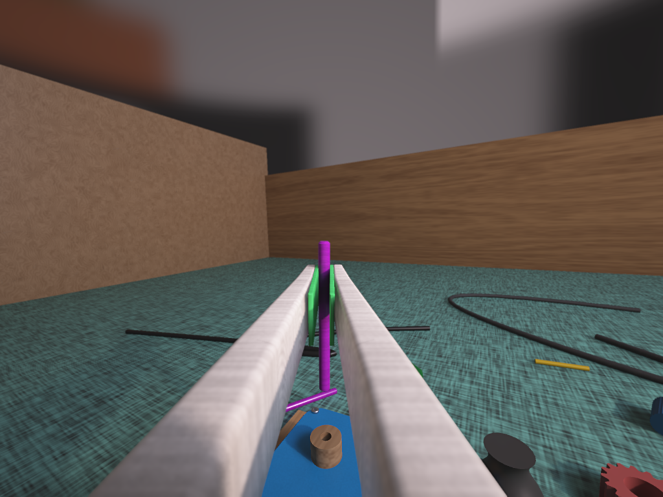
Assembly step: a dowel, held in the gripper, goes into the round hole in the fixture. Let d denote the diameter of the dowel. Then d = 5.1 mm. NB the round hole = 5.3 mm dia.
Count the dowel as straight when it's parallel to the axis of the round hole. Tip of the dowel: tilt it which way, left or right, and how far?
1.7° to the right
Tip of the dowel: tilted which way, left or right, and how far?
1.7° to the left
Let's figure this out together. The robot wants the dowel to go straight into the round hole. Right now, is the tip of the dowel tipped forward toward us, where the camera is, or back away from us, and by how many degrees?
Back away from us, 2.8 degrees.
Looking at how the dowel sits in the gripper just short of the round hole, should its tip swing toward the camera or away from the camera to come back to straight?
Its tip should swing 2.8° toward the camera.
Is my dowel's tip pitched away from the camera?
Yes.
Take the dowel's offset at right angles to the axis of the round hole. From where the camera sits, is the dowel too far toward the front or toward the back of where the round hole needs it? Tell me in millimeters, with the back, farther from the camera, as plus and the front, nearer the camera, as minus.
+1 mm
